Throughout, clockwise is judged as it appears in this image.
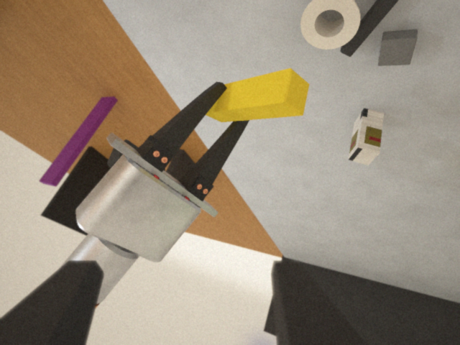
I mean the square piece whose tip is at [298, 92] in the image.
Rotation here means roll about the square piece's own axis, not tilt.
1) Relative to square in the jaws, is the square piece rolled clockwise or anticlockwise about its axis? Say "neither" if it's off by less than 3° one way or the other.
anticlockwise

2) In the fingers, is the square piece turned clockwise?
no
